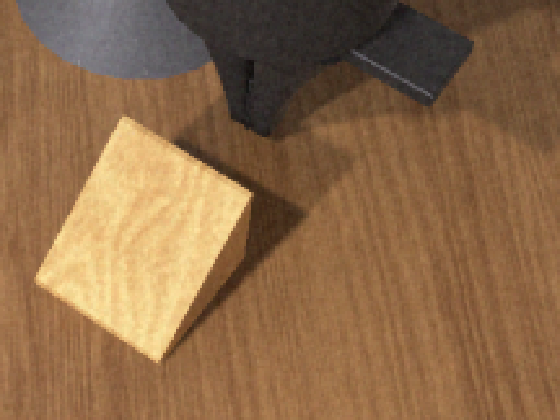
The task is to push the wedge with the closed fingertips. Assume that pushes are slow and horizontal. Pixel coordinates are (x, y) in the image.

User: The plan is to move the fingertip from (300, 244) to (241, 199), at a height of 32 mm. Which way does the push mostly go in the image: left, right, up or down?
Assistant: left

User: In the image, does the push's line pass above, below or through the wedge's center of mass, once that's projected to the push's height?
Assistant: Above it

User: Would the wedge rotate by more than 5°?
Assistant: Yes.
